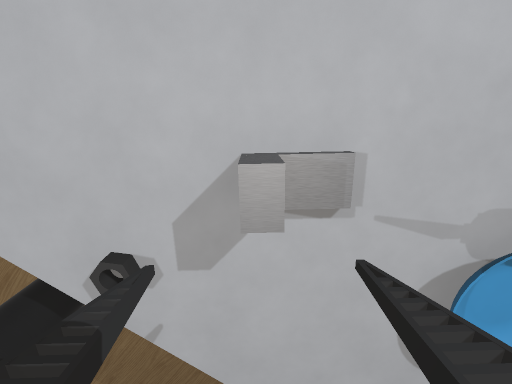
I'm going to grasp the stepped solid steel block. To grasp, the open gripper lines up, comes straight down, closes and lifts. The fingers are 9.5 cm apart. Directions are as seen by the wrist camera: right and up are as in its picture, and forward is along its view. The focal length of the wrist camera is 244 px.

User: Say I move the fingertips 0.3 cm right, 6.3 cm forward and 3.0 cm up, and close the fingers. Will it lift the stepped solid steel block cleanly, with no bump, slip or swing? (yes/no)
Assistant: no

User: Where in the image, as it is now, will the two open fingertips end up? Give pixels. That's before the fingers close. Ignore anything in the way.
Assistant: [195, 201] and [324, 197]

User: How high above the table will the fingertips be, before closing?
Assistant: 6.8 cm
